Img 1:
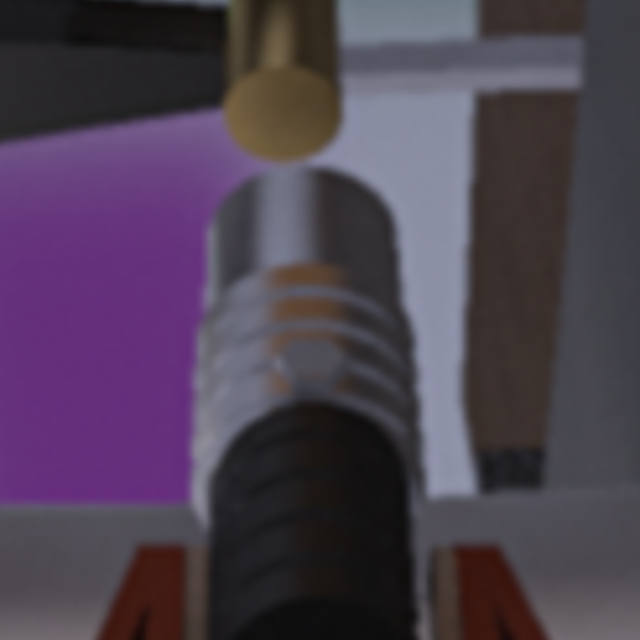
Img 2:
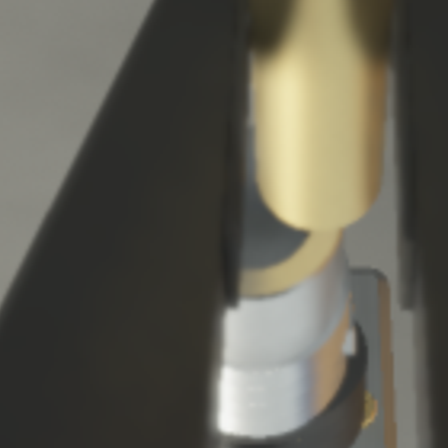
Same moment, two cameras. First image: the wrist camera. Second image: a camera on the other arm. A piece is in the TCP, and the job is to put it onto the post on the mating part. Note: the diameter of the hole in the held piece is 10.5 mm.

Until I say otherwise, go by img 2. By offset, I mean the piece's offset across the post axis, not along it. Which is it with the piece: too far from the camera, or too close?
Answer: Too far from the camera, 1.8 mm.

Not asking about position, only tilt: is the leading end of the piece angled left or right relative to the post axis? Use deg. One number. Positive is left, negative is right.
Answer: 0

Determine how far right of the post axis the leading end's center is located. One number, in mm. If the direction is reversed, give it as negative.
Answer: -5.5

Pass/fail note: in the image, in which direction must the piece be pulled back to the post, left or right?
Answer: Right

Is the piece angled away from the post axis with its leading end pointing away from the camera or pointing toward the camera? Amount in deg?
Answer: toward, 1°

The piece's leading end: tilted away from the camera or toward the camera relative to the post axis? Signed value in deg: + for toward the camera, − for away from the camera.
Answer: 1
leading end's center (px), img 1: (303, 238)
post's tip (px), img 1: (283, 115)
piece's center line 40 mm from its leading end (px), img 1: (312, 620)
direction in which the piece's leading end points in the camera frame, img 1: [0.01, -0.78, 0.63]
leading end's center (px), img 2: (252, 209)
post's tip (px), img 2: (320, 170)
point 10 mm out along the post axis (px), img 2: (320, 230)
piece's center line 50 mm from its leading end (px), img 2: (264, 432)
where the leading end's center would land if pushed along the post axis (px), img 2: (249, 152)
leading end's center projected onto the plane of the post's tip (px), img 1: (302, 169)
